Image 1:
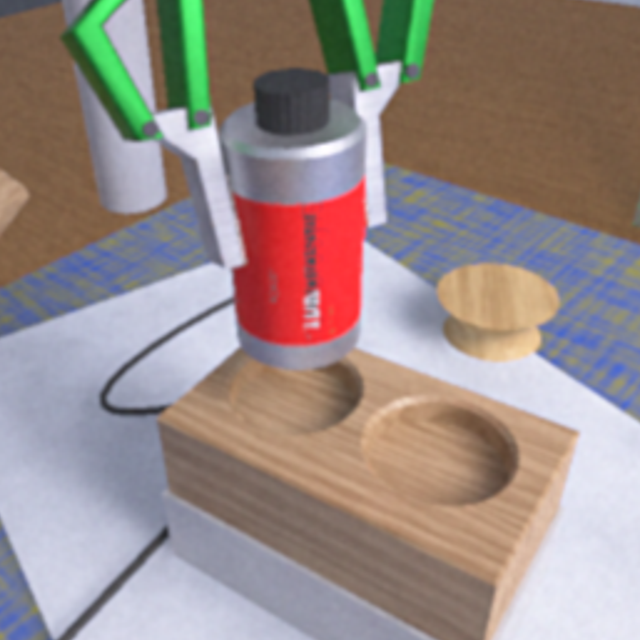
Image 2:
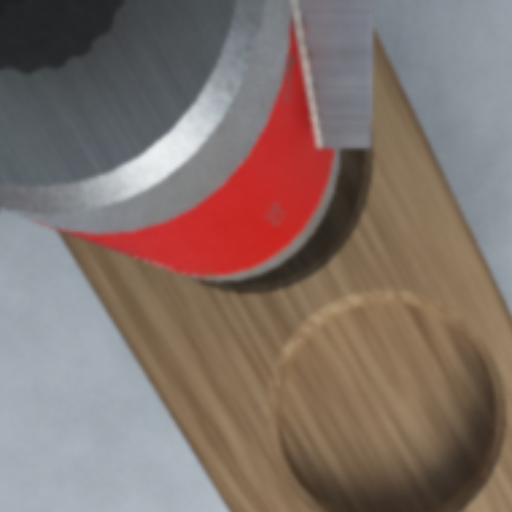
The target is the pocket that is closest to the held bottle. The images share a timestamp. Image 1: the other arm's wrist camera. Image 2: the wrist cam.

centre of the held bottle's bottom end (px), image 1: [298, 334]
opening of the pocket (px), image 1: [294, 385]
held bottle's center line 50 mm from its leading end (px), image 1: [295, 209]
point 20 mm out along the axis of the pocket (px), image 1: [292, 344]
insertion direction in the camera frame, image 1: [0.05, 0.79, 0.61]
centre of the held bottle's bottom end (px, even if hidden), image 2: [214, 144]
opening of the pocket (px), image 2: [242, 152]
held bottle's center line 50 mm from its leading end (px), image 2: [119, 43]
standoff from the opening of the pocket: 27.6 mm
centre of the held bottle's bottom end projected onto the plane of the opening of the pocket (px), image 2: [243, 177]
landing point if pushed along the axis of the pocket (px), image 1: [299, 392]
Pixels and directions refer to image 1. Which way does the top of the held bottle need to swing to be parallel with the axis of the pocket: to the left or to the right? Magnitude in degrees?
0 deg
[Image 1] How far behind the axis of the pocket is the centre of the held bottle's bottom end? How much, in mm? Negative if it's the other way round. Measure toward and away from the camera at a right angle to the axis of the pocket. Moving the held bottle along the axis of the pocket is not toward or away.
-4.1
